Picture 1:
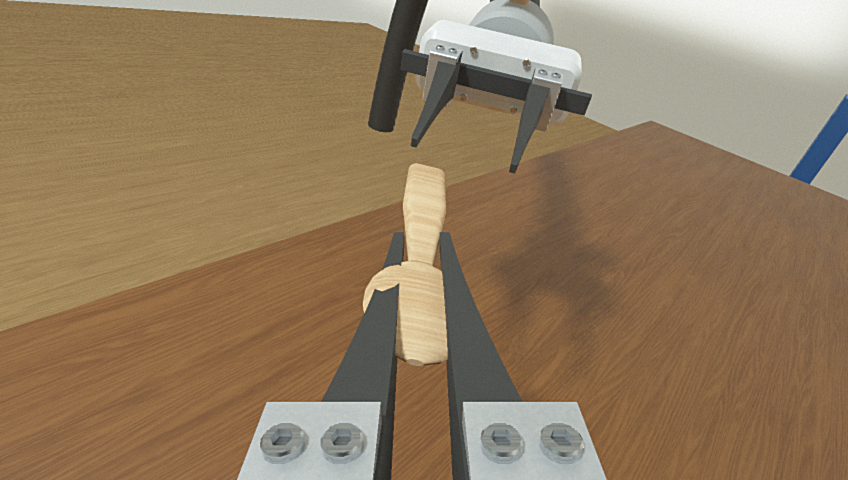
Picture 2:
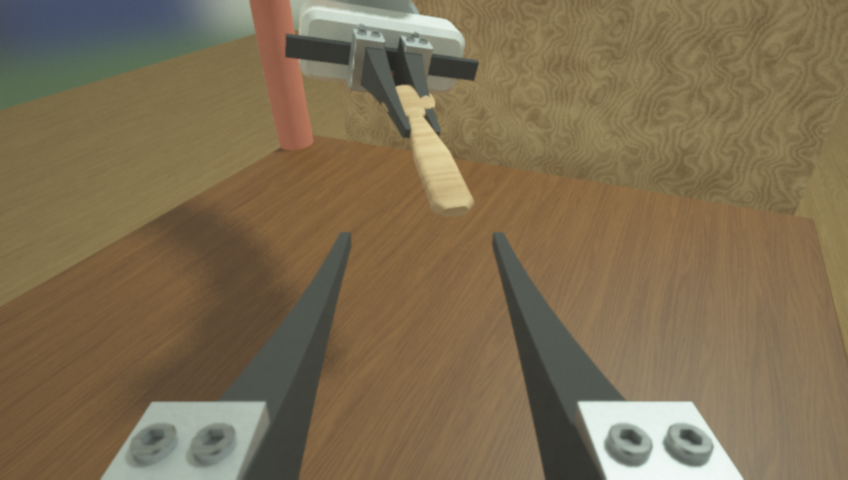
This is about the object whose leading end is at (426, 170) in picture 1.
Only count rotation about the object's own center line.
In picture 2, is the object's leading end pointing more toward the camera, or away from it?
toward

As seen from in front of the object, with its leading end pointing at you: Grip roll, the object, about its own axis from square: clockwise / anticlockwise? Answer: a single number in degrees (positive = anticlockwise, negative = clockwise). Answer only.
13.6

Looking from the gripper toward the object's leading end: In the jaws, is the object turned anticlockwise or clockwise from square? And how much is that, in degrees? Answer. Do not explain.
clockwise, 13.6°

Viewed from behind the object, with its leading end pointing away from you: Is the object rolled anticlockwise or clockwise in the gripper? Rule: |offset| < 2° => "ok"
clockwise

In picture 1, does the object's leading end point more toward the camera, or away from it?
away
